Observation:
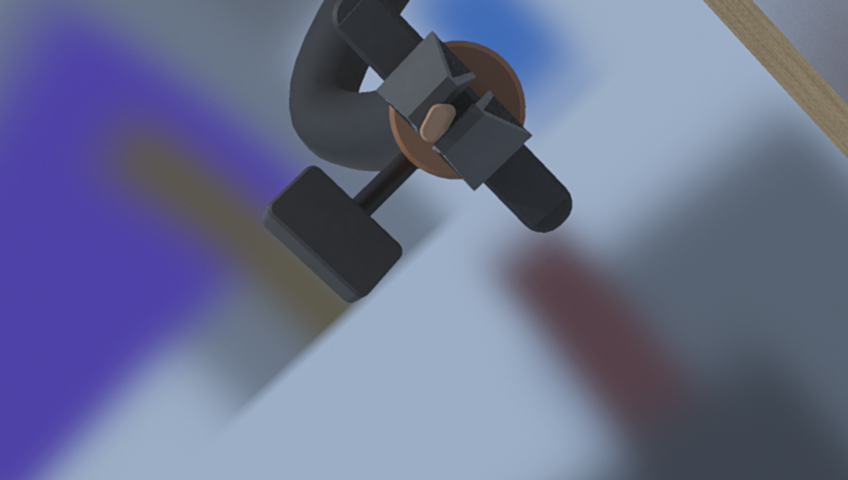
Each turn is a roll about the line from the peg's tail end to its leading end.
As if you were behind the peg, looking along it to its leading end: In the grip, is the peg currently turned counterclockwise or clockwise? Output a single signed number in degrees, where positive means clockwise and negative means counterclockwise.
+17

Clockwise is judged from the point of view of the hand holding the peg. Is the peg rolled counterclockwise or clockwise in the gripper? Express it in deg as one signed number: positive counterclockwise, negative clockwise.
-17

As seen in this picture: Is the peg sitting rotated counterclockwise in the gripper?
Yes

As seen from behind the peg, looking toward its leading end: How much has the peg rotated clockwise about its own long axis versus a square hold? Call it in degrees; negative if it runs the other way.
+17

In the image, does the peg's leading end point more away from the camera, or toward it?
Toward
